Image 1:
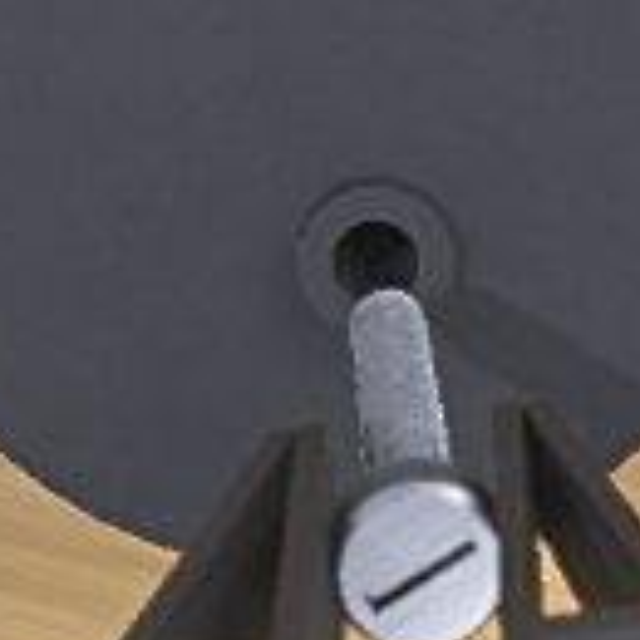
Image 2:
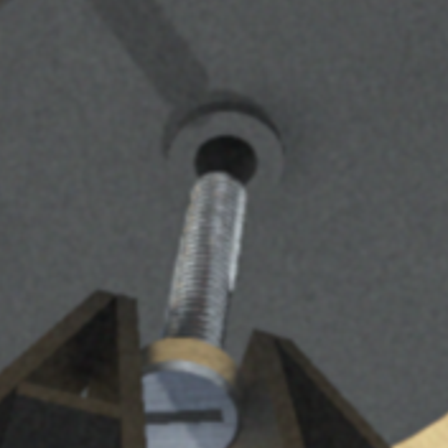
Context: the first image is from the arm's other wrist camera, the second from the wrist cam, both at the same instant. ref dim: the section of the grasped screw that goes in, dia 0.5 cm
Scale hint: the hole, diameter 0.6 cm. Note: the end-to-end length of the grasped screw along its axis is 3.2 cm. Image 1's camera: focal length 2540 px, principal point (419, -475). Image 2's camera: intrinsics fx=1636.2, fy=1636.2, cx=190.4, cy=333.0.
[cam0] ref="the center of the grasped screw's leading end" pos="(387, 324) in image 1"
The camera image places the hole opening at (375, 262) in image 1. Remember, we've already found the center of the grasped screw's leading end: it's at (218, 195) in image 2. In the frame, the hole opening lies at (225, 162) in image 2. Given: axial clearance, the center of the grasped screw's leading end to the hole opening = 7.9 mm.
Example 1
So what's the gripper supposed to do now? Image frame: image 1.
Swing the grasped screw's back end 5.2° left, pivoting on its tip. Move the grasped screw 1.2 mm left and 0.8 mm closer to the camera. Then guide it straight in.
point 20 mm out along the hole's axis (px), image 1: (361, 393)
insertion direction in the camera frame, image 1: [0.03, -0.11, 0.99]
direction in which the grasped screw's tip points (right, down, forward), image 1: [-0.07, -0.09, 0.99]
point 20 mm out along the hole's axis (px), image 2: (226, 284)
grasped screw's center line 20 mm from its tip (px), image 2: (195, 321)
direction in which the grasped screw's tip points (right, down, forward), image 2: [0.10, -0.57, 0.82]
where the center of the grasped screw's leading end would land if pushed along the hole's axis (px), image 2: (218, 150)
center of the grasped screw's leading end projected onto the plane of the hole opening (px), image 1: (392, 275)
